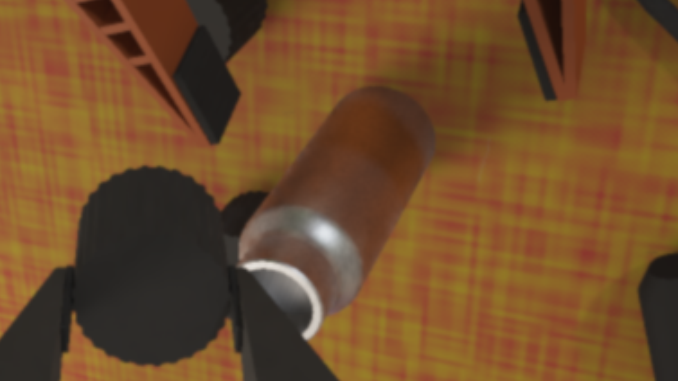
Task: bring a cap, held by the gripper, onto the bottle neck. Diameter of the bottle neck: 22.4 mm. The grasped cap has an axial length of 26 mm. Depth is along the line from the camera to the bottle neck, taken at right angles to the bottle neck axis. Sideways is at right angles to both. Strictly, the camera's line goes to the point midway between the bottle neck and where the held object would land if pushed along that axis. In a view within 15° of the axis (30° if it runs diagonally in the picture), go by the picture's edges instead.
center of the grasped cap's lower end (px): (150, 229)
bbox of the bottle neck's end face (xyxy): [226, 262, 320, 345]
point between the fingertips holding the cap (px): (151, 277)
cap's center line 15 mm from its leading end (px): (150, 269)
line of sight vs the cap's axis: 30°
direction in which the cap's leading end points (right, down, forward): [0.00, -0.49, 0.87]
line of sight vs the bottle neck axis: 40°
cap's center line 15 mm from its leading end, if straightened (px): (116, 267)
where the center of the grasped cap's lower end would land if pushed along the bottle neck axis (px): (180, 195)
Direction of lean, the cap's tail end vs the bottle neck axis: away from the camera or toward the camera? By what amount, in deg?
16° toward
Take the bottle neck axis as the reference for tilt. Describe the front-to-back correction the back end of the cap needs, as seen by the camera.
Leaning away from the camera
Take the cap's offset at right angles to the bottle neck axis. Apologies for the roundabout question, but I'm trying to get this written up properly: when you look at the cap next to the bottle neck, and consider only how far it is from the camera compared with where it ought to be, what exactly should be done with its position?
Move it farther from the camera
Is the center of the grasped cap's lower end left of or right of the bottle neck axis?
left
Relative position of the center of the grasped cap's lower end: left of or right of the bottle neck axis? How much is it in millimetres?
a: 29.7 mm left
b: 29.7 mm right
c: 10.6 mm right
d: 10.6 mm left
a
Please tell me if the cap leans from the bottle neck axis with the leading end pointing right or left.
left
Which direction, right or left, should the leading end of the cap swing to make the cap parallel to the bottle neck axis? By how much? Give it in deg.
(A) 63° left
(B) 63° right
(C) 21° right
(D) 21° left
C
